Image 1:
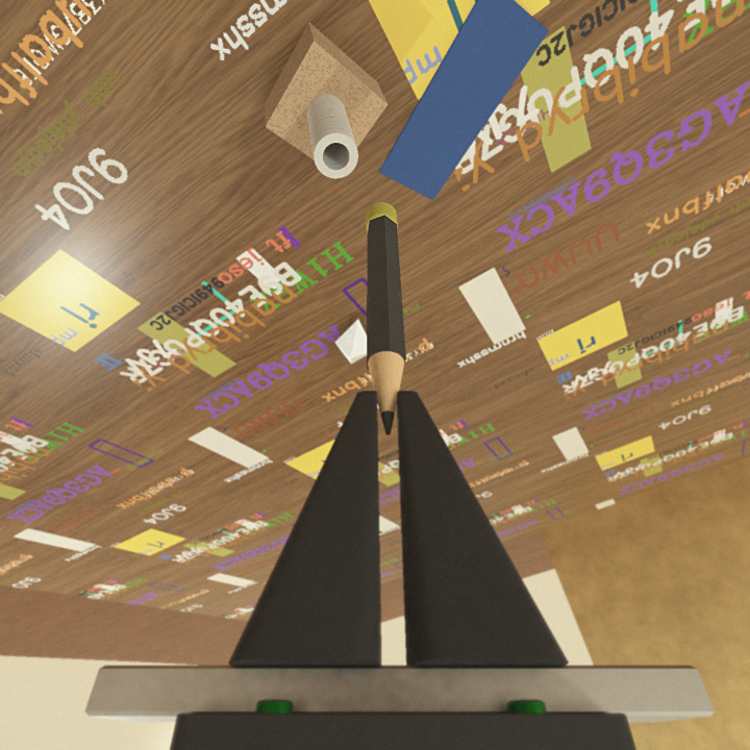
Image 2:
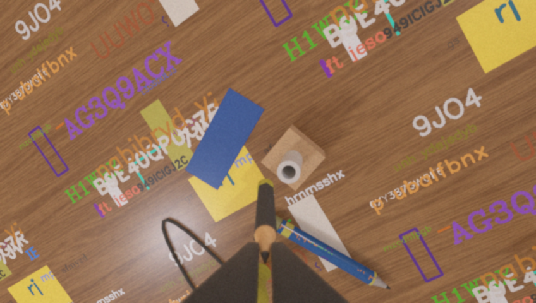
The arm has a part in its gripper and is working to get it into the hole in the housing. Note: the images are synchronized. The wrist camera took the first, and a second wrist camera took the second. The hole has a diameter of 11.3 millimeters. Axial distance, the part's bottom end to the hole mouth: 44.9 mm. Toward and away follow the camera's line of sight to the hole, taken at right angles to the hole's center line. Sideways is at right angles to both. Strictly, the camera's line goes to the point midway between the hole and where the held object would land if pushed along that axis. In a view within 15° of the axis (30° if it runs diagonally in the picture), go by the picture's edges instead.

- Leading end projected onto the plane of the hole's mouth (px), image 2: (274, 169)
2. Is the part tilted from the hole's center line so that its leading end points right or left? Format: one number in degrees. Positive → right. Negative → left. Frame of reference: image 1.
+8
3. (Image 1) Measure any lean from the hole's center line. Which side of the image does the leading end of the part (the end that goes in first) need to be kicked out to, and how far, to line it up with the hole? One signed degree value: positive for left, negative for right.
8°
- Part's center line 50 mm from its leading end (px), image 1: (384, 307)
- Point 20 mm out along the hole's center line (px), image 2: (286, 179)
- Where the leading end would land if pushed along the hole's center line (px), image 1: (363, 159)
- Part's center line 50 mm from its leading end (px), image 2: (265, 215)
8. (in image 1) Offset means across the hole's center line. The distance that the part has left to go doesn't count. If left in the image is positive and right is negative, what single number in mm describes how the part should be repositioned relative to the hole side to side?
+11 mm
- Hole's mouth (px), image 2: (288, 172)
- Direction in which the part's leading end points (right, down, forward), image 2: [-0.01, -0.19, 0.98]
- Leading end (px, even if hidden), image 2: (265, 186)
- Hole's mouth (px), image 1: (336, 156)
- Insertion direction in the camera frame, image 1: [-0.15, -0.75, 0.64]
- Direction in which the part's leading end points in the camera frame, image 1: [0.00, -0.76, 0.65]
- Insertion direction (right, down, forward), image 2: [0.14, -0.19, 0.97]
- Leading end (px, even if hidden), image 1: (381, 214)
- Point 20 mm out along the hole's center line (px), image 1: (341, 179)
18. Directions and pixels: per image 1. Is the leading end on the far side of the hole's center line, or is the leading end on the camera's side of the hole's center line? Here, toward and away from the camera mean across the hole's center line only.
Far side
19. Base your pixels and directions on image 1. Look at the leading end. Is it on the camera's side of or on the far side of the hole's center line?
Far side
